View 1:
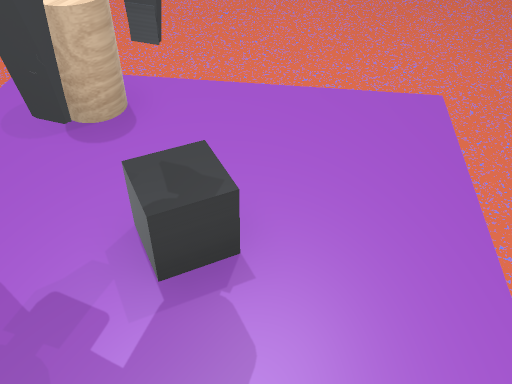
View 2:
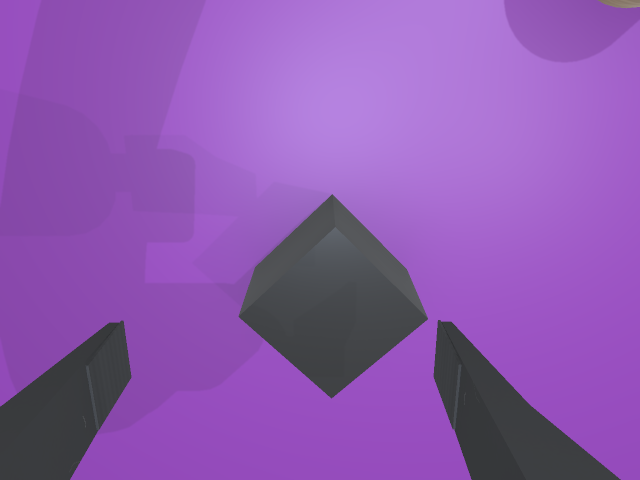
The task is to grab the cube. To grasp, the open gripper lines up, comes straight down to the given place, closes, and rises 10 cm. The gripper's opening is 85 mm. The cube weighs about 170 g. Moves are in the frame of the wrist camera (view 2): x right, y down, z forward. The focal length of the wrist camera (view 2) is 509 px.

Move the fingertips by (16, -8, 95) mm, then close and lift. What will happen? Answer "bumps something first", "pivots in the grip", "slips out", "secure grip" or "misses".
secure grip

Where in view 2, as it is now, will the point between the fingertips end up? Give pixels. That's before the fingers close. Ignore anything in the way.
(332, 286)

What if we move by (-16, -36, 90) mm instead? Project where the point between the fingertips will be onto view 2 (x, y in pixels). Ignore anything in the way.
(262, 226)

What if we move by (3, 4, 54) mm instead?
(300, 329)

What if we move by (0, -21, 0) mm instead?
(281, 274)

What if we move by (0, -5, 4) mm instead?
(282, 326)

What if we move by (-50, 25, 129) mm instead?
(205, 344)

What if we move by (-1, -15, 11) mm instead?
(281, 292)

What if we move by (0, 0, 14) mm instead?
(284, 339)

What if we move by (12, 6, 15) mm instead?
(325, 358)
